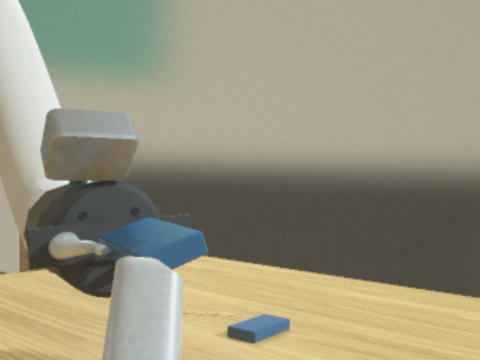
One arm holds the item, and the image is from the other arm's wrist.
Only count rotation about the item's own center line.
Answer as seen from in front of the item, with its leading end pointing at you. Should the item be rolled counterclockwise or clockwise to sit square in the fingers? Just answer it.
Clockwise
